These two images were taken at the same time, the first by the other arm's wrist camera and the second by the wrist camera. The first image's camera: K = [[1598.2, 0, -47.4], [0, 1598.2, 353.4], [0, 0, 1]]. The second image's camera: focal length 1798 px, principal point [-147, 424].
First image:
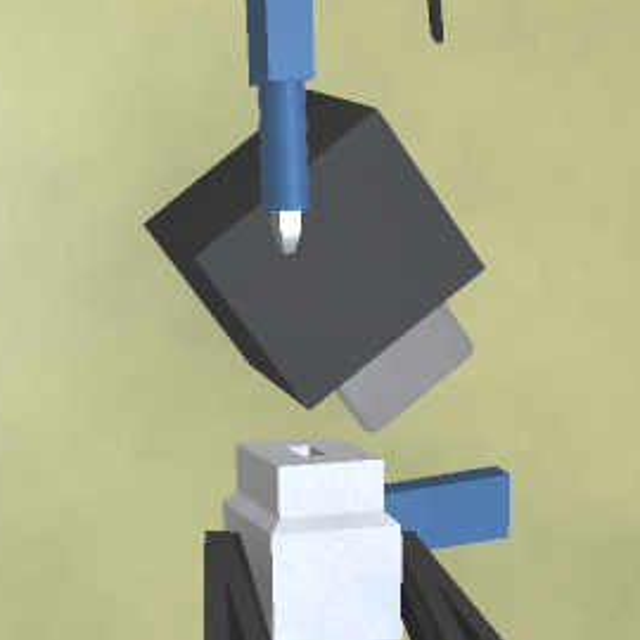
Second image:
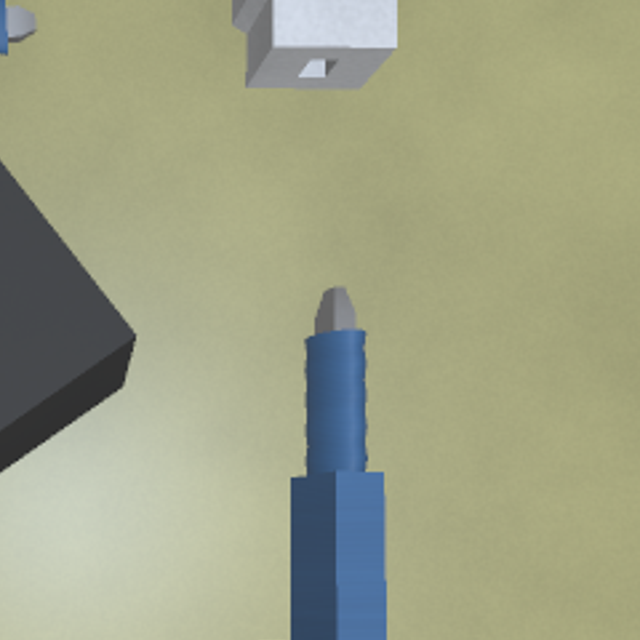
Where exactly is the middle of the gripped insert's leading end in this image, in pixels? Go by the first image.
[287, 252]

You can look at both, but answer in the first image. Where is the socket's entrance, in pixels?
[306, 450]

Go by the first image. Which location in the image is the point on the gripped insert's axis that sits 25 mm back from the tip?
[279, 50]

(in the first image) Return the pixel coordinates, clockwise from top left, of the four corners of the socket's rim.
[286, 447], [309, 445], [328, 454], [304, 456]

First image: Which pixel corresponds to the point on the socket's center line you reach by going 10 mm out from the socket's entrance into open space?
[305, 373]

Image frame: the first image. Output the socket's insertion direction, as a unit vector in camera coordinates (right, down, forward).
[0.05, 0.99, 0.12]

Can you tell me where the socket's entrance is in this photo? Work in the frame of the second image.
[318, 68]

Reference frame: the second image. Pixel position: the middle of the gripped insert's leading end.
[334, 289]

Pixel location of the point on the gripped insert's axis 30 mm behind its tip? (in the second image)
[336, 554]

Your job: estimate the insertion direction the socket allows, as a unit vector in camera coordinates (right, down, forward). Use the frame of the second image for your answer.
[0.03, -1.00, 0.08]

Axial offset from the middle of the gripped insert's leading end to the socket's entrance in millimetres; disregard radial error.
25.4 mm

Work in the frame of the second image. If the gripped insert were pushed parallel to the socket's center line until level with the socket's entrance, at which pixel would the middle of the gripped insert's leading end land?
[336, 68]

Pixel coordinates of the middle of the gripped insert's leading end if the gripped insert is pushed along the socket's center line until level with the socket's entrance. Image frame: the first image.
[291, 452]

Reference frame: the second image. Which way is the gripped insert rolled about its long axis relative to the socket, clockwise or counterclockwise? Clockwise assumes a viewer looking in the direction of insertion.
clockwise

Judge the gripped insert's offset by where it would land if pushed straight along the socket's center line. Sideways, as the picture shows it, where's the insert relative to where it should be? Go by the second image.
Too far right

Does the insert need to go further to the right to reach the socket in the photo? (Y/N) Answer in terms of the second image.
N

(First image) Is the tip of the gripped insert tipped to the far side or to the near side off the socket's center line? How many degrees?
0 degrees
